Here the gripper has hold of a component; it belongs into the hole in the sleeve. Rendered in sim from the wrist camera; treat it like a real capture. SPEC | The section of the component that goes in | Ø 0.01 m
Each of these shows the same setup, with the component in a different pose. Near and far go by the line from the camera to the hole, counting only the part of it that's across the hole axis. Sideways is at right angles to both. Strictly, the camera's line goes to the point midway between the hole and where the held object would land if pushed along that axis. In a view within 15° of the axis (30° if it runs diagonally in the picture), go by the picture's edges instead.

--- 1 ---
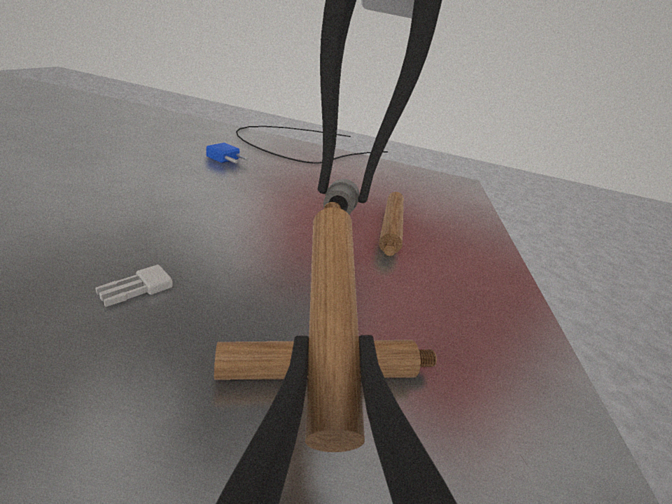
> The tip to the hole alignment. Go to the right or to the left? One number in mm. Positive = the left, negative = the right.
-2
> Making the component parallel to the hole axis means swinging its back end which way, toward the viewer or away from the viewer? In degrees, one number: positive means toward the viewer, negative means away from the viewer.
13
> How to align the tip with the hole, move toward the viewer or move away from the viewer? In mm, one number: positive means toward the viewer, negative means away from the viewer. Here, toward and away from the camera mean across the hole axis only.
1
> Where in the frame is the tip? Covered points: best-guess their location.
(332, 208)
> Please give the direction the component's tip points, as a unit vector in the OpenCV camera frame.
[-0.01, -0.66, 0.75]

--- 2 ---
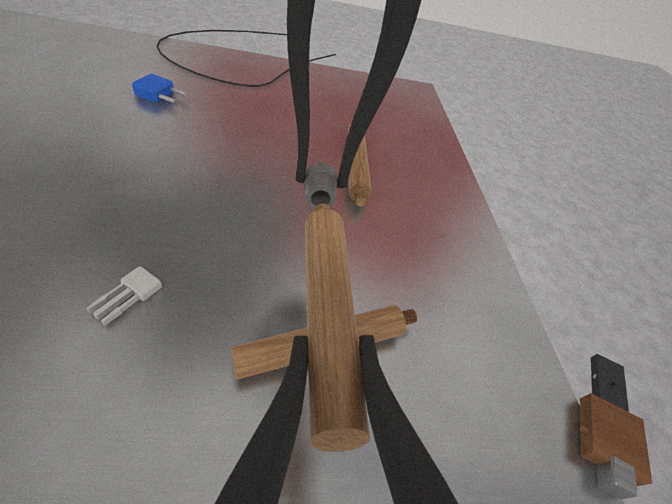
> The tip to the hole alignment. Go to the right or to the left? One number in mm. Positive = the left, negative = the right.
1
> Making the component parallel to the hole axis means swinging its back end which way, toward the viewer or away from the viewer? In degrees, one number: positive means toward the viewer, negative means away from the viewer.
-2
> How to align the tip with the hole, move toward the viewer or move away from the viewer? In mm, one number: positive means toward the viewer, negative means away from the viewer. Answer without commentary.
1
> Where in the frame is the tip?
(323, 210)
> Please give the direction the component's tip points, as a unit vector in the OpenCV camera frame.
[-0.06, -0.65, 0.76]

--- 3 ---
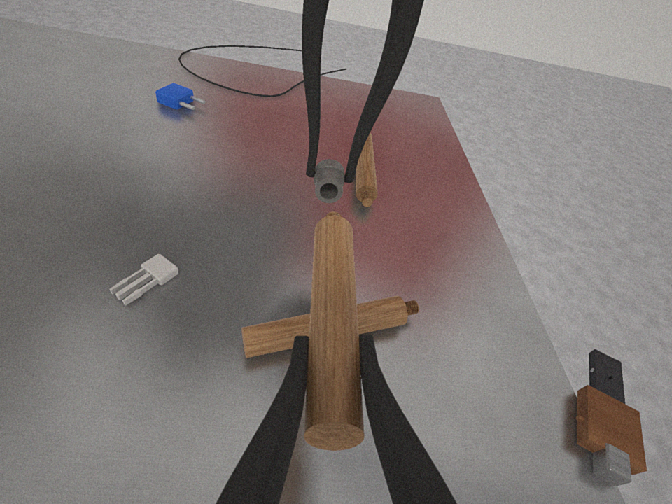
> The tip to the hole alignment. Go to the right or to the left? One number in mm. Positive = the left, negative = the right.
3
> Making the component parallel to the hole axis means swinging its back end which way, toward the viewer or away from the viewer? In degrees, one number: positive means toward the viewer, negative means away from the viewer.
-3
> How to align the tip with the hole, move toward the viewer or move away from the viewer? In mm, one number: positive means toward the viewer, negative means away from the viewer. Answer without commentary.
2
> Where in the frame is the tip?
(333, 218)
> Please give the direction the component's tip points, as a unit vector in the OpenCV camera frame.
[0.00, -0.60, 0.80]

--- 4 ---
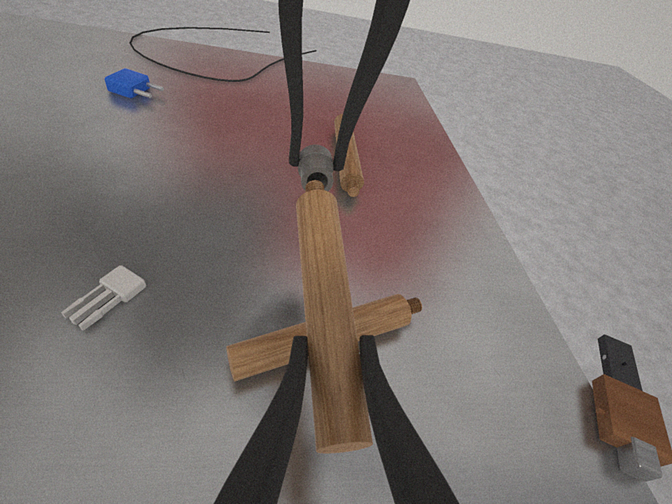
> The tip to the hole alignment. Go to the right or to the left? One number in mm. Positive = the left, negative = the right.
-2
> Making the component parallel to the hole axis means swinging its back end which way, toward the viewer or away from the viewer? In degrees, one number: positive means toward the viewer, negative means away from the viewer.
11
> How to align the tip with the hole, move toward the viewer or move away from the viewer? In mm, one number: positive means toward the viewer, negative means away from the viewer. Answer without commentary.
-1
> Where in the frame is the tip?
(314, 187)
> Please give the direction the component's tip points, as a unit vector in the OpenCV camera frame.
[-0.11, -0.78, 0.61]

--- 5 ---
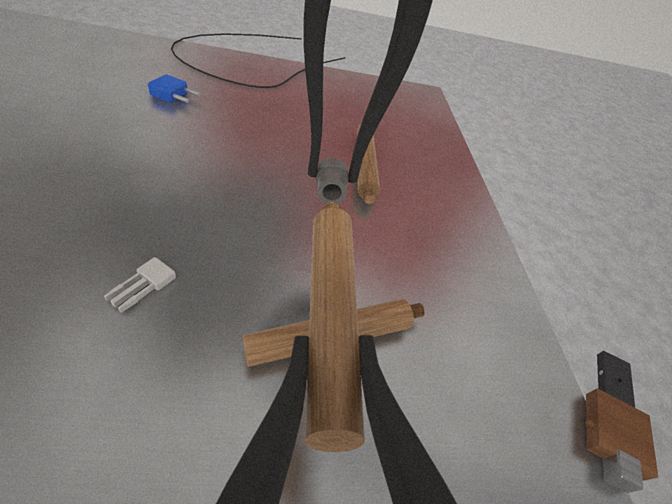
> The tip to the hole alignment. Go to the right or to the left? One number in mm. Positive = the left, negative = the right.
0
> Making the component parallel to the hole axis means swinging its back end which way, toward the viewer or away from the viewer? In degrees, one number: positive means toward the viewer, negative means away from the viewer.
0
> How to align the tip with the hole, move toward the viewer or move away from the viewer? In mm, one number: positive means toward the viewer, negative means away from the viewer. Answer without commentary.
0
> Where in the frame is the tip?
(332, 208)
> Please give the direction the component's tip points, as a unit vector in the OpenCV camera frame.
[-0.01, -0.66, 0.75]

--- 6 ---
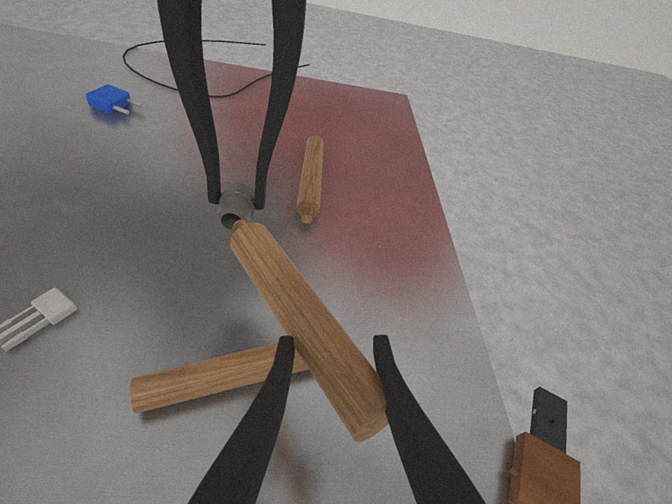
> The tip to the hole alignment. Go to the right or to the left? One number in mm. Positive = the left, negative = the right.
5
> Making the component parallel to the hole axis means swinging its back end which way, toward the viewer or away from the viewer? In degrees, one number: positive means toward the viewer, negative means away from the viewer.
-15
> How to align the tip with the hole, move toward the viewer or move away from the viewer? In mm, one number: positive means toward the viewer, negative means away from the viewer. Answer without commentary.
-2
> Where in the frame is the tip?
(240, 226)
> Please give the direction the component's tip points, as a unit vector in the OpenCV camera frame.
[-0.53, -0.54, 0.66]
